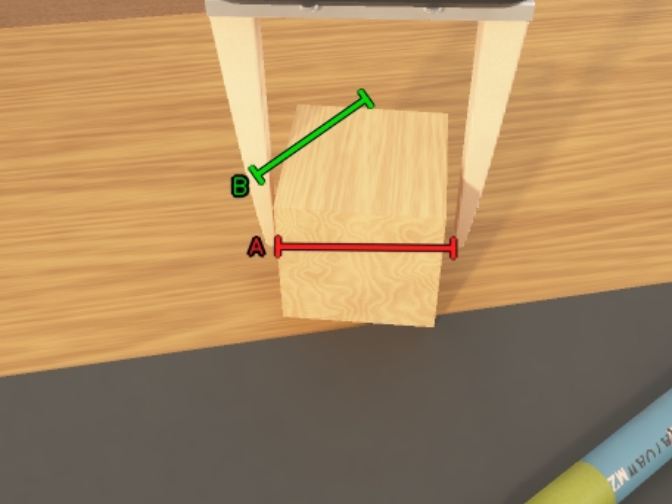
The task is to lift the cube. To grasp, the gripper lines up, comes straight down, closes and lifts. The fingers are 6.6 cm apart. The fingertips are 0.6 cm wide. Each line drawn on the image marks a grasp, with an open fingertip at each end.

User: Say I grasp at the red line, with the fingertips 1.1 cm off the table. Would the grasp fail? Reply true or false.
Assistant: false
